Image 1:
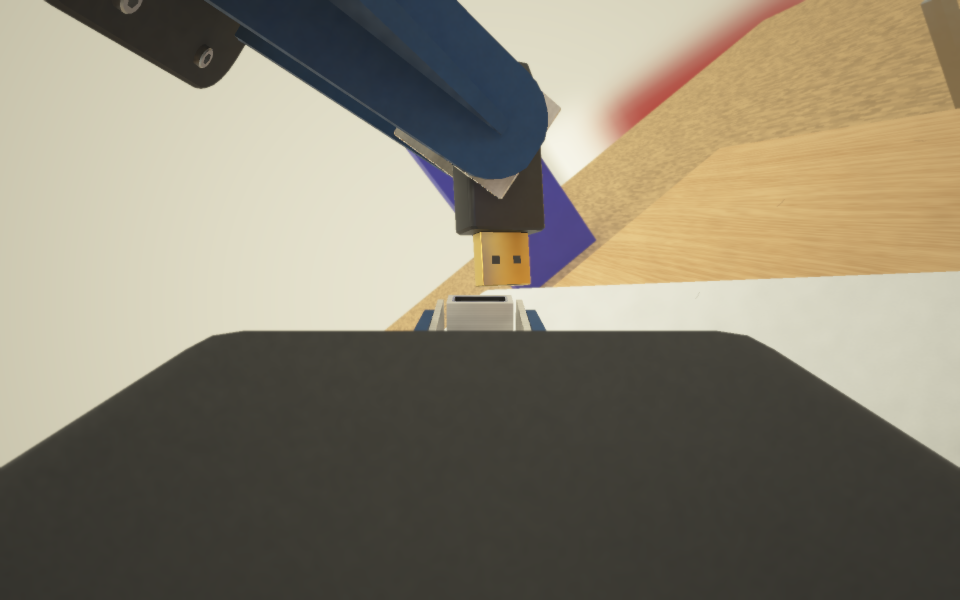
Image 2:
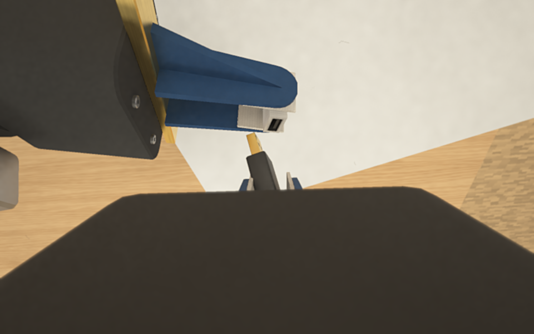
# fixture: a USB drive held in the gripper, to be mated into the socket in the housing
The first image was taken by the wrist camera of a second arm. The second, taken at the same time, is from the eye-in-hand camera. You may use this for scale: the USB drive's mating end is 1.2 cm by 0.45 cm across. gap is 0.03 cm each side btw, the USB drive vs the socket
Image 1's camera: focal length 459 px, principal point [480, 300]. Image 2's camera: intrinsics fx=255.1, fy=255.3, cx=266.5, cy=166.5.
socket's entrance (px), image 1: [480, 298]
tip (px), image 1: [503, 285]
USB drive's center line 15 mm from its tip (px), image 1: [499, 219]
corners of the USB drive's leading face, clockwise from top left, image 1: [474, 287], [483, 286], [531, 284], [521, 285]
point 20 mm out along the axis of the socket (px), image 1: [480, 218]
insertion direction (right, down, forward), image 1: [0.00, 0.97, 0.24]
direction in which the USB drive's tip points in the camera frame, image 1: [0.05, 1.00, 0.00]
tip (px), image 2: [253, 138]
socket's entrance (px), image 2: [274, 125]
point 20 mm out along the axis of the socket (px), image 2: [275, 161]
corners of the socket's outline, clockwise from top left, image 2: [272, 118], [282, 119], [276, 131], [267, 130]
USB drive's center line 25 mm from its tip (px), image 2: [266, 183]
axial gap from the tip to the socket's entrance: 5.6 mm
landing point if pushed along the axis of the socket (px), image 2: [253, 128]
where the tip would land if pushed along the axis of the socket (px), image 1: [502, 309]

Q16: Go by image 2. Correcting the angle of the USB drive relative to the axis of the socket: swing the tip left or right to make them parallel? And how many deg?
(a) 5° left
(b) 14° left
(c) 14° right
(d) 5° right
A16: c

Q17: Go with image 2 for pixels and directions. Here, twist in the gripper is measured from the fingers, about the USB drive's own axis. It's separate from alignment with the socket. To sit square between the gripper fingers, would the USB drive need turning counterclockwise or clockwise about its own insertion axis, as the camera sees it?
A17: Clockwise

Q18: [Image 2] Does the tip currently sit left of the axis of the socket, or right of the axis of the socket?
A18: left

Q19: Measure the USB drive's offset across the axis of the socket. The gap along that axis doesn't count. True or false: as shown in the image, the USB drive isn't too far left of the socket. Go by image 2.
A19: False

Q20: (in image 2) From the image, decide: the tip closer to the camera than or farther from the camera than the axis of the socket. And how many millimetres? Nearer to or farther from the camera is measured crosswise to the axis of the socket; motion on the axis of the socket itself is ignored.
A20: farther, 3.0 mm

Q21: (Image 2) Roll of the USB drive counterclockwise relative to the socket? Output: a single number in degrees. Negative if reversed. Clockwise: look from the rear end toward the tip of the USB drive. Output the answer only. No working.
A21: 25

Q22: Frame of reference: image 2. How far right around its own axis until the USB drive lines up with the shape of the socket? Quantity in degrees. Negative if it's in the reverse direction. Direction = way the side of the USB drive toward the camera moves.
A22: 25

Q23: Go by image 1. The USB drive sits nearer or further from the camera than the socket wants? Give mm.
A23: Nearer, 10.0 mm.
